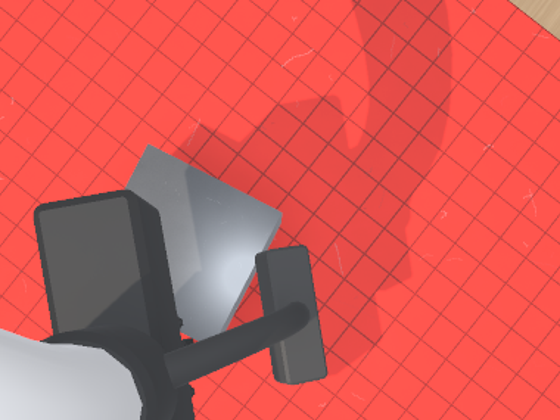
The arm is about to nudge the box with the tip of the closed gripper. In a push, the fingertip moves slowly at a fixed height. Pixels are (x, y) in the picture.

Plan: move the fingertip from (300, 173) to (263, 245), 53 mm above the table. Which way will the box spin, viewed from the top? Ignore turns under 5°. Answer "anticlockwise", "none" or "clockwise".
clockwise
